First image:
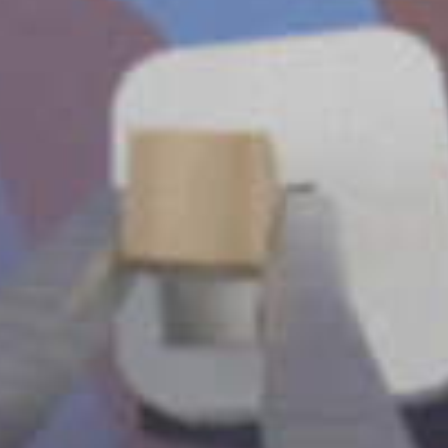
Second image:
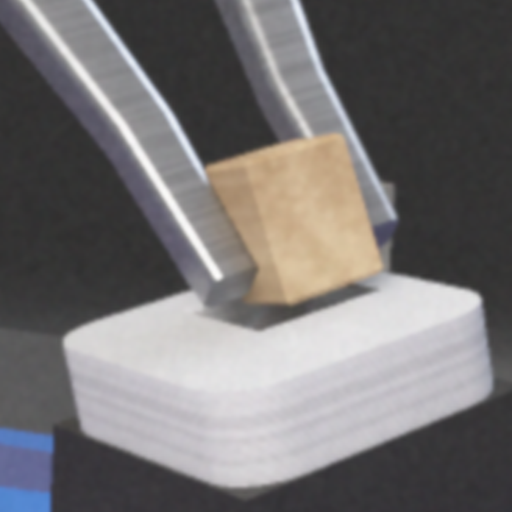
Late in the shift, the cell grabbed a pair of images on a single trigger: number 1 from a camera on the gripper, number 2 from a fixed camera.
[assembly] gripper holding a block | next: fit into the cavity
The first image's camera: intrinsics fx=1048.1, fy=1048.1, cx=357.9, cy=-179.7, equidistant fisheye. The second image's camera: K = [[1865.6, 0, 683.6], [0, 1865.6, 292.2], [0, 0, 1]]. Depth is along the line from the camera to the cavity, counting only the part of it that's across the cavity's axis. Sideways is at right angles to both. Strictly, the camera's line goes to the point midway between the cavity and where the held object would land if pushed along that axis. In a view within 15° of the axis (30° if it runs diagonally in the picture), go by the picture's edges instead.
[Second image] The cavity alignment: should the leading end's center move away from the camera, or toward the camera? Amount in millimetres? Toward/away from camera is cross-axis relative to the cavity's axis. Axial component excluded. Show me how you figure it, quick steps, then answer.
The second image: leading end at (313, 289), cavity at (281, 300)
The first image: leading end at (217, 222), cavity at (240, 266)
Let g be the gap along the axis, d the offset away from the second image's camera, and s the offset to the right in the second image
s ≈ 5.0 mm
In the second image it looks 0.7 mm out along the axis: 0.96 g + 0.27 d = 0.7
In the first image it looks 0.3 mm across the axis (right is positive): -0.83 d - 0.56 s = 0.3
Solving: g = 1.8 mm, d = -3.7 mm
=> Away, 3.7 mm
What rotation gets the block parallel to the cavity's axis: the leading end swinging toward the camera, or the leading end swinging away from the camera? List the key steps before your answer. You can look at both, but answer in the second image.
If it were straight, the block would be seen about 75° from end-on
It's seen about 83° from end-on
Its rear end leans 83 - 75 = 8° away from the camera, so its leading end points toward the camera
=> Away
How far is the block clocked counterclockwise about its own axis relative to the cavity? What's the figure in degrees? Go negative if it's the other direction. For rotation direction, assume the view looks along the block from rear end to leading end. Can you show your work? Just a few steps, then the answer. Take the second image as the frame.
Across its leading end, its midline runs from (270, 304) to (356, 274)
Matched to the cavity, that would run from (273, 304) to (353, 274)
So it's rolled about 7° clockwise
=> -7
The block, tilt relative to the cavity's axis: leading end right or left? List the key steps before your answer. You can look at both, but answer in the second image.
Leading end at (313, 289)
20 mm back along its center line: (273, 158)
If it were straight, that would be at (291, 157)
The difference has a component of 17.0 px left
At about 7.04 px/mm, that's 17.0 / 7.04 = 2.4 mm
Its rear end leans asin(2.4 / 20) = 7° that way, so its leading end points right
=> Right
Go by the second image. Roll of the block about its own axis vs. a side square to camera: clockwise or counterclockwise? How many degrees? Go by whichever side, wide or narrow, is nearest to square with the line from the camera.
Counterclockwise, 24 degrees
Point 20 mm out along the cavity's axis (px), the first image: (213, 219)
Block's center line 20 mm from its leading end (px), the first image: (194, 198)
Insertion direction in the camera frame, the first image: [0.05, 0.64, 0.77]
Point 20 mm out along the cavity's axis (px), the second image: (257, 169)
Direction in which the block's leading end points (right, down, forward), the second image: [0.25, 0.95, 0.18]
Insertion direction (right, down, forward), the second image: [0.11, 0.95, 0.29]
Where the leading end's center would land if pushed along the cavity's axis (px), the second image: (315, 301)
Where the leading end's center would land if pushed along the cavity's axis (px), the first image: (220, 226)
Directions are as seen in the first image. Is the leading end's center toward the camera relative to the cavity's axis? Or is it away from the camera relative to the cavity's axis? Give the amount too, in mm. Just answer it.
Away, 6.2 mm
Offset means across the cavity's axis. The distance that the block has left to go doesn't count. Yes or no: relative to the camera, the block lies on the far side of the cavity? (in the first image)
Yes
